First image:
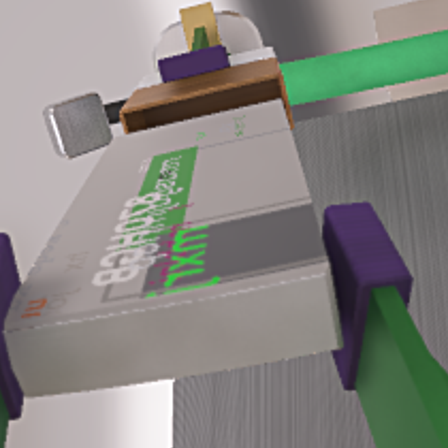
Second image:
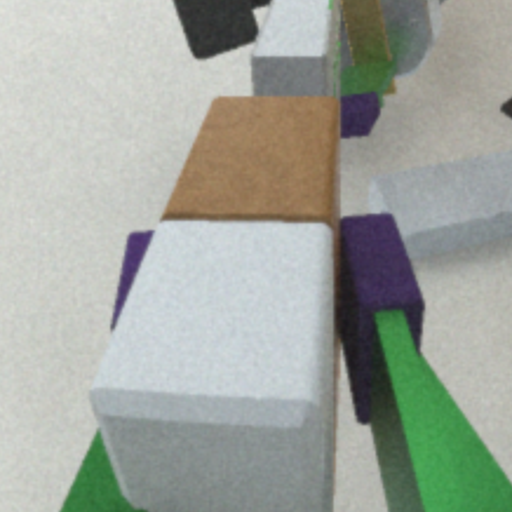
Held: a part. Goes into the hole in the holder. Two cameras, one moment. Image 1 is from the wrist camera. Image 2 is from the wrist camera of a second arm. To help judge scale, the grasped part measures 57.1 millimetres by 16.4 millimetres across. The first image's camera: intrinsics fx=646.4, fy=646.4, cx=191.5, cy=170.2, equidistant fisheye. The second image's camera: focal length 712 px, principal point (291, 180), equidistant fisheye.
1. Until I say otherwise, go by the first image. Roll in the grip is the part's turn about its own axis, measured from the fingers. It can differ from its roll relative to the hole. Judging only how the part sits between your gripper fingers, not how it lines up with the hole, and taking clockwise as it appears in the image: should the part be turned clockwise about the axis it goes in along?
Yes
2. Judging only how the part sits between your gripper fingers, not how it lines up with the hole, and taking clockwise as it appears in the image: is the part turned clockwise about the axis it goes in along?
No
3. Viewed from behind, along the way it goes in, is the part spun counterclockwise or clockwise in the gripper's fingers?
counterclockwise
